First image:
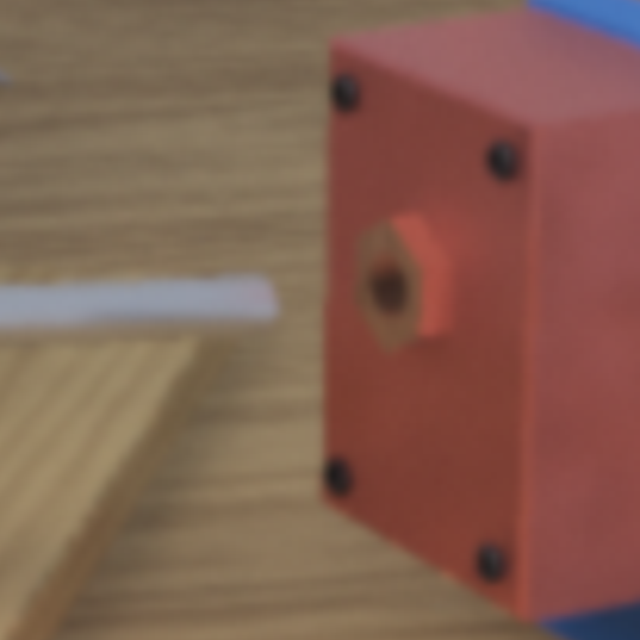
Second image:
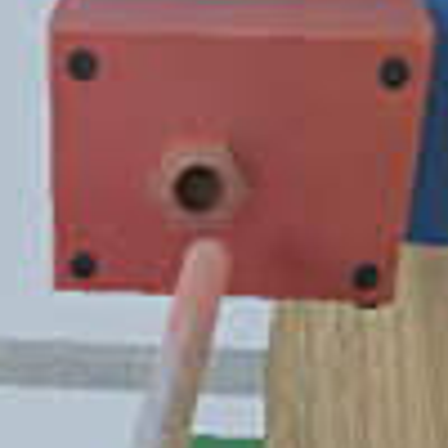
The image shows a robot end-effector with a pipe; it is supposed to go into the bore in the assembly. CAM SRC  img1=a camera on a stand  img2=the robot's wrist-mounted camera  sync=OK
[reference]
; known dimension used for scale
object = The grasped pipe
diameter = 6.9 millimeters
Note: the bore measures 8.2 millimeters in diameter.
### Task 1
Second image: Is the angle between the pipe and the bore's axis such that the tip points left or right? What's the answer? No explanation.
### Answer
right

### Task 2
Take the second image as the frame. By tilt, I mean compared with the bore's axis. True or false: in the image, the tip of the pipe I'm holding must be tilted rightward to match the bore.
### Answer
False

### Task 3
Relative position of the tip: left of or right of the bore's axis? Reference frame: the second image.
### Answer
right

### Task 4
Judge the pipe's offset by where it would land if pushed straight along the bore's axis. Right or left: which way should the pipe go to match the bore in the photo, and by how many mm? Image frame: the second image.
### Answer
Left, 2.1 mm

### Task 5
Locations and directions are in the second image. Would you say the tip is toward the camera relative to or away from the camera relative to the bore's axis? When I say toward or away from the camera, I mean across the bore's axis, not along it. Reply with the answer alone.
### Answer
away

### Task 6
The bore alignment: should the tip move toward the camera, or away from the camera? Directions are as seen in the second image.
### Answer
toward

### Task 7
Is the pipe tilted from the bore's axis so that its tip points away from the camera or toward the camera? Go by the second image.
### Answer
toward
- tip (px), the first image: [261, 306]
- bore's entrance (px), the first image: [388, 286]
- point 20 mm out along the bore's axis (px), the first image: [236, 311]
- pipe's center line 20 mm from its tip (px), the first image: [105, 312]
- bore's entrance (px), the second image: [198, 189]
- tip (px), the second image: [208, 259]
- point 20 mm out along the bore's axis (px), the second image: [195, 240]
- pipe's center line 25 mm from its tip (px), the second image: [187, 340]
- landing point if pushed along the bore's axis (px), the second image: [209, 225]
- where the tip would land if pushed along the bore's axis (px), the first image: [360, 290]

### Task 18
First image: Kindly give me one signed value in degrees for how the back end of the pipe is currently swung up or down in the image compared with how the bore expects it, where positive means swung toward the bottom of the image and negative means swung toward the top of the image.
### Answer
-6°

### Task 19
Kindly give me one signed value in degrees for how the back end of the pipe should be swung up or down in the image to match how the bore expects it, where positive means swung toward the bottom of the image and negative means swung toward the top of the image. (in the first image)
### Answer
+6°
